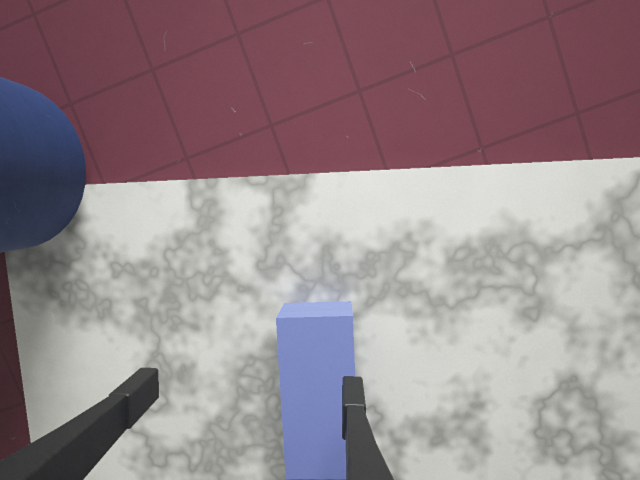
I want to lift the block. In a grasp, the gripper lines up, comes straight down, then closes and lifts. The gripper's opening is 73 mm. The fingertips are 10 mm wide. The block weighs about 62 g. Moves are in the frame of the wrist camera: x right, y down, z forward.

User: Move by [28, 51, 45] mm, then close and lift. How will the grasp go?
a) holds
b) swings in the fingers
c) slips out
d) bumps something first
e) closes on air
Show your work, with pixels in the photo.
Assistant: Open fingertips: [250, 446] and [391, 454]
Their height above the table: 10 mm
Way in: clear.
The fingers overlap it by 14 mm from their tips.
Width at the pads: 35 mm
Once gripped, the pads press on it head-on.
Weight: about 62 g
Center of mass: [319, 386], 37 mm horizontally from the middle of where it's gripped
The pads can hold that.
Answer: a

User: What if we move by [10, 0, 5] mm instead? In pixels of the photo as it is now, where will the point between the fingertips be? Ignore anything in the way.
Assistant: [277, 381]

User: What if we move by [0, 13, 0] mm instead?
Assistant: [249, 420]

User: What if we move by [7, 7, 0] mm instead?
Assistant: [266, 403]

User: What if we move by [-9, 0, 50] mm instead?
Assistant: [251, 349]
